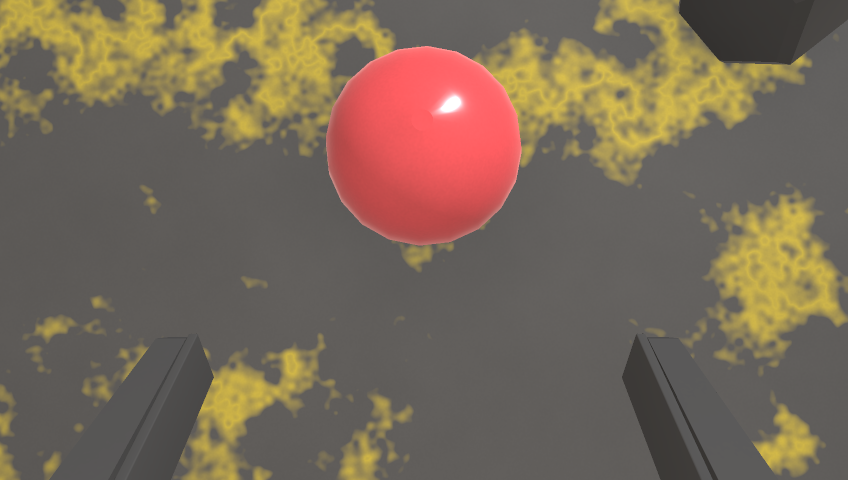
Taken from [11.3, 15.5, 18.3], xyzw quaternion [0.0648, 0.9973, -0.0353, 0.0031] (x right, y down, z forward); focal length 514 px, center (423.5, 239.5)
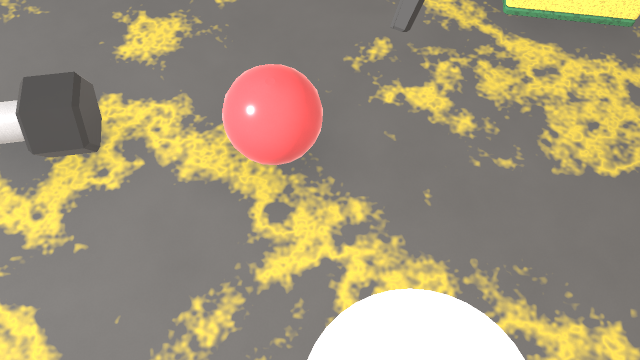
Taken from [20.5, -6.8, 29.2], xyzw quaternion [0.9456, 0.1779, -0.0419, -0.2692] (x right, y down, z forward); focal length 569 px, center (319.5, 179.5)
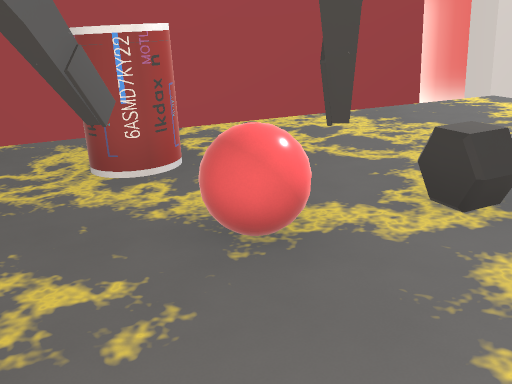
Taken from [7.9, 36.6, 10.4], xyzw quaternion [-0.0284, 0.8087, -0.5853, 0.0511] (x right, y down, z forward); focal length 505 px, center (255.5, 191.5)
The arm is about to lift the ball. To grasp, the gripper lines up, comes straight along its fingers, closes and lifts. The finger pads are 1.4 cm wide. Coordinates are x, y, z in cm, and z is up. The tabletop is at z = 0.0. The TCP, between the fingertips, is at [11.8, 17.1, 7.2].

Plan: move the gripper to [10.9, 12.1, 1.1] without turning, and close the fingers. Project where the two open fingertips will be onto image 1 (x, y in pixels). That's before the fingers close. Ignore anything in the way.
[296, 175] and [560, 174]

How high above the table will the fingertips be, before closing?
1.1 cm

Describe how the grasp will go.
It's held firmly, and lifts cleanly.
